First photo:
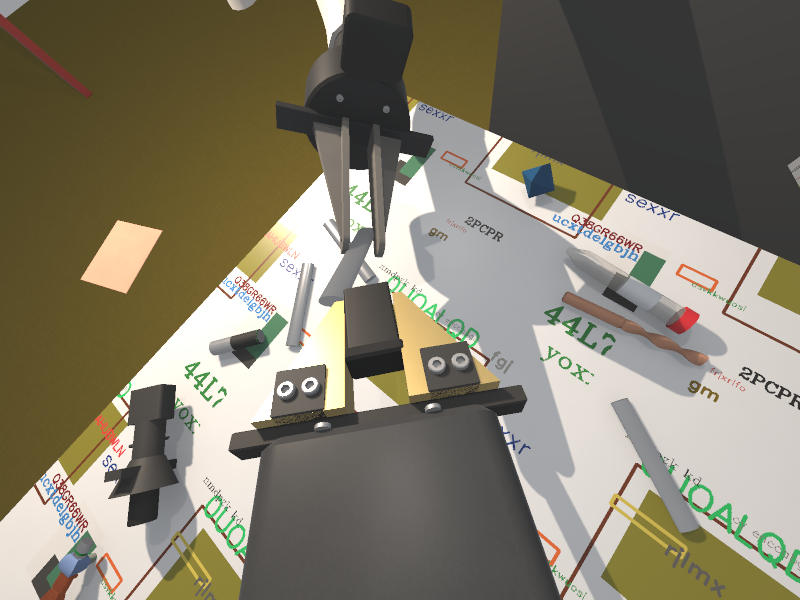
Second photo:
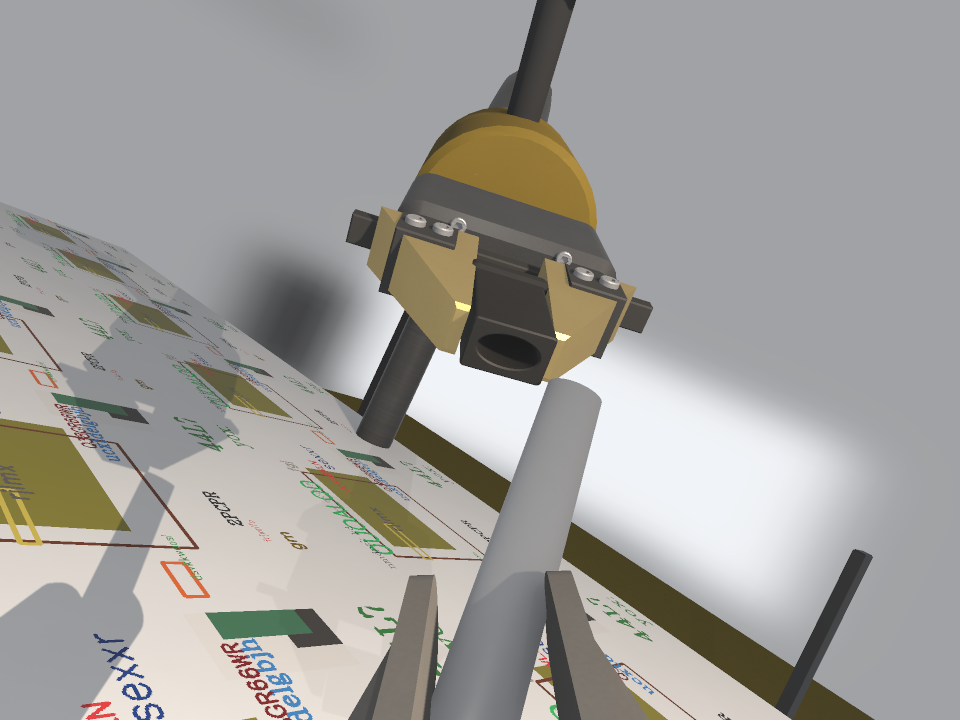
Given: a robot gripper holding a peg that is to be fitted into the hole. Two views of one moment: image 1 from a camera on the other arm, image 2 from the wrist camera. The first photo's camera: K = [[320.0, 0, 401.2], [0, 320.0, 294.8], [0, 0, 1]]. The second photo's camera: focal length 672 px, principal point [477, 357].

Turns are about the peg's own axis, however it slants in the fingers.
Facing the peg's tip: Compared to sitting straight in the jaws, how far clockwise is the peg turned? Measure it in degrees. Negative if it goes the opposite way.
-17.9

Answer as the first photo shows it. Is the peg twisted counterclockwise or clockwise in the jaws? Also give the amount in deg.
17.9° counterclockwise

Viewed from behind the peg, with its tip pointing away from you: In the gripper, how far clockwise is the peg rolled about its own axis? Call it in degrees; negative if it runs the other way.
17.9
